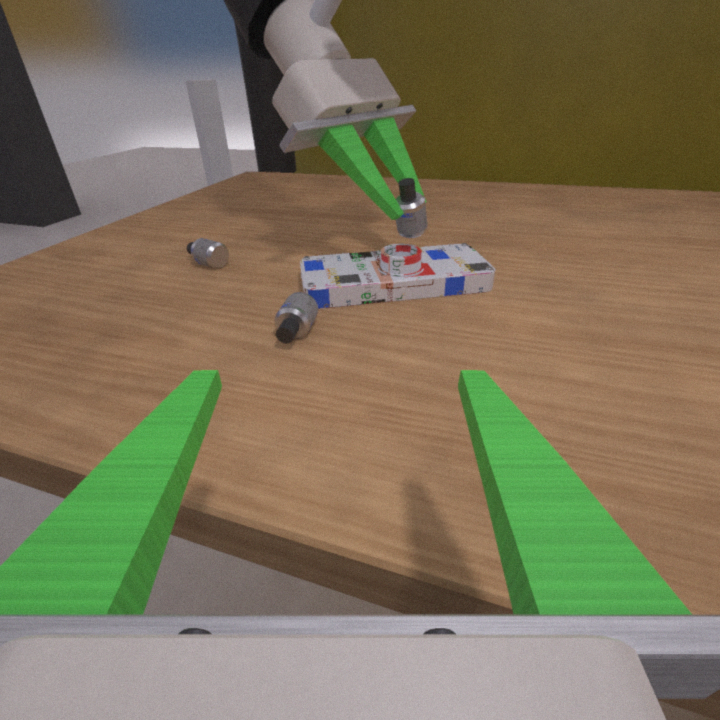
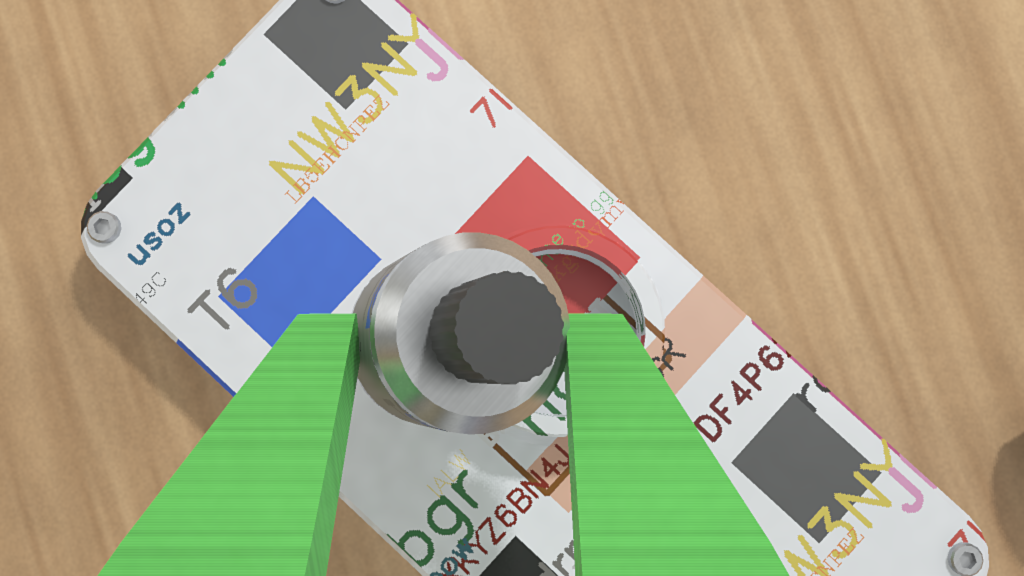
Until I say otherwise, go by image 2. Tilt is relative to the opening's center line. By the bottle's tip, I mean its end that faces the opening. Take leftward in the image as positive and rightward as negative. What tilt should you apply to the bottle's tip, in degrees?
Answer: -16.2°
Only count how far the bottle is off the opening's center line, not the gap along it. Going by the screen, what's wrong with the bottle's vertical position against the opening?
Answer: It's low
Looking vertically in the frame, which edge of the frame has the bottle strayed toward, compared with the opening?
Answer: The bottom edge
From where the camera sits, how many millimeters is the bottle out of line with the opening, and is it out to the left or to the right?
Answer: 17 mm, to the left
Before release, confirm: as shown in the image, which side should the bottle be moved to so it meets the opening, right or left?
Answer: Right
